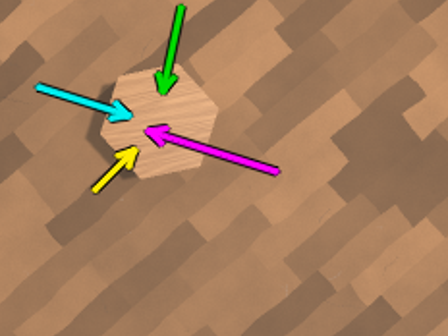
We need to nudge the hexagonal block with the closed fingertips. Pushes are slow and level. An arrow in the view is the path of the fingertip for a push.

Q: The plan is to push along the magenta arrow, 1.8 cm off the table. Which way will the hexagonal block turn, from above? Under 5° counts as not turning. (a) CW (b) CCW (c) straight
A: a
